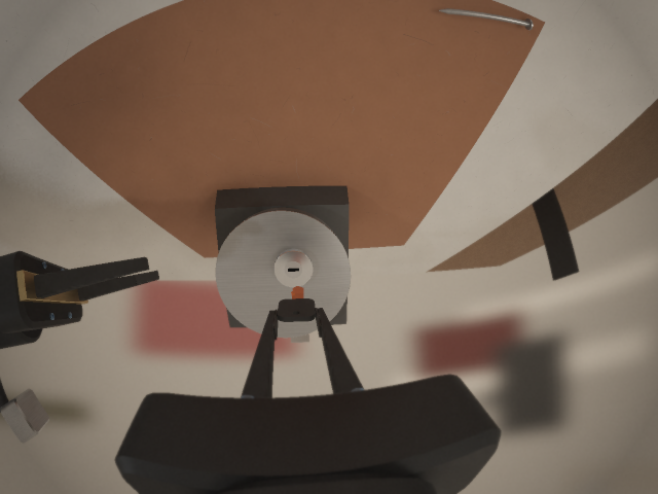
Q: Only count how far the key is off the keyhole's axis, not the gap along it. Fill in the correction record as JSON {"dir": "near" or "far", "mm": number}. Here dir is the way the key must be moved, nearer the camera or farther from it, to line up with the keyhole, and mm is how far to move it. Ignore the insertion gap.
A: {"dir": "near", "mm": 3.2}
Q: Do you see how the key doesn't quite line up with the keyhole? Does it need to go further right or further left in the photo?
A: It needs to go further left.
